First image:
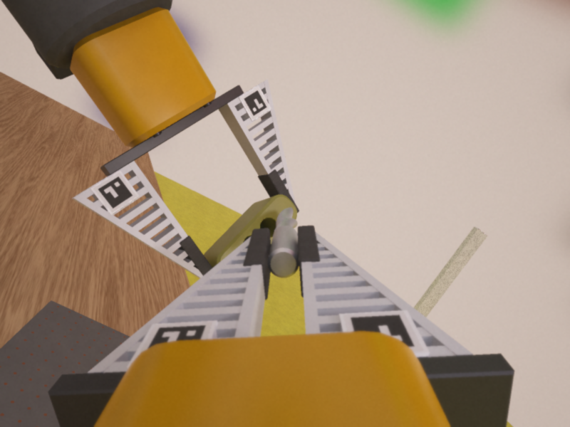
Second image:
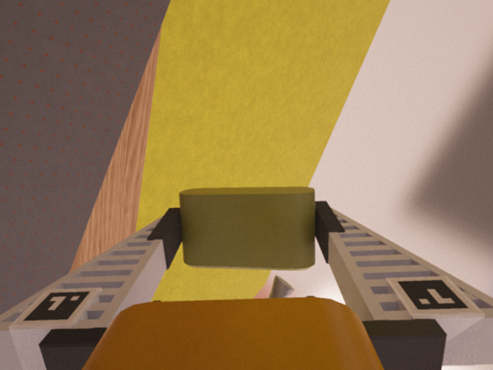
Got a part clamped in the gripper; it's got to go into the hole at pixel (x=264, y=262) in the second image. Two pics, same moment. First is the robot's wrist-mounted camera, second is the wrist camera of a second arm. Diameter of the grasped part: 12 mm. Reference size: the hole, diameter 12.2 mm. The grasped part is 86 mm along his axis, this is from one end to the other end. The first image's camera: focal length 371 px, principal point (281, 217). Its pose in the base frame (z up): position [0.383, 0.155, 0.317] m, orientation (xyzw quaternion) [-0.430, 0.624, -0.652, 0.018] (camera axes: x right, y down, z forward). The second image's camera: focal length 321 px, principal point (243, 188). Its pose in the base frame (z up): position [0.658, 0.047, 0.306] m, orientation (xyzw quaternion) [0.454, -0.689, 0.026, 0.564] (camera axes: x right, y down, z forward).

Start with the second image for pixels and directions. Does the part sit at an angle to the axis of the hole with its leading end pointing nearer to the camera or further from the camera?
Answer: further
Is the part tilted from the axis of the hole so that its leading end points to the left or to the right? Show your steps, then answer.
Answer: Leading end at (284, 282)
10 mm back along its center line: (274, 299)
If it were straight, that would be at (285, 301)
The difference has a component of 11.1 px to the left
At about 2.04 px/mm, that's 11.1 / 2.04 = 5.4 mm
Its rear end leans asin(5.4 / 10) = 33° that way, so its leading end points to the right
So: right
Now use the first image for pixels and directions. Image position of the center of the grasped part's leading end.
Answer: (287, 216)
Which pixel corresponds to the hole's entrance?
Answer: (269, 227)
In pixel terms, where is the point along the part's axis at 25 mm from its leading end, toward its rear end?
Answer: (286, 226)
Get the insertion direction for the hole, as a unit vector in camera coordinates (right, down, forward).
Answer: [-0.45, 0.09, 0.89]
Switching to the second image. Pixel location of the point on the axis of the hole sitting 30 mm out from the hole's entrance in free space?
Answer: (266, 319)
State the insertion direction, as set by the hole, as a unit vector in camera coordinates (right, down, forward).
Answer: [-0.04, -0.99, -0.14]
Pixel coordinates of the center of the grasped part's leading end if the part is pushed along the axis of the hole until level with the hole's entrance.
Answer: (284, 262)
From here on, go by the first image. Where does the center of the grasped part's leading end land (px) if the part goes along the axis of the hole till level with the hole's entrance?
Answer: (279, 218)
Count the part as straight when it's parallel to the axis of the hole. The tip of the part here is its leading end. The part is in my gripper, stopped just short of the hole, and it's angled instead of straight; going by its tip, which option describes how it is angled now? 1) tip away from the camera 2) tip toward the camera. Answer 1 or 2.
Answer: 1
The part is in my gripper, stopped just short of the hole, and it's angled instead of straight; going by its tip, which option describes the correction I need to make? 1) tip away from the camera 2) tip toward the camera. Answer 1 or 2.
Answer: 2
